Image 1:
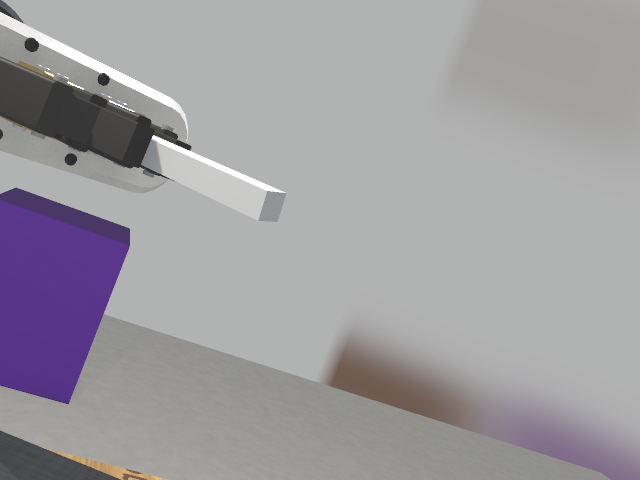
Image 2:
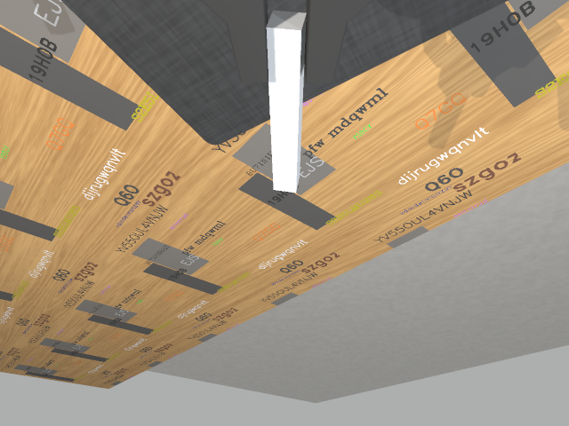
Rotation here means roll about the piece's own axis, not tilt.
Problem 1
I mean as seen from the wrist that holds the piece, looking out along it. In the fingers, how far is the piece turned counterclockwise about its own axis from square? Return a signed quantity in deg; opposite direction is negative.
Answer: -10.0
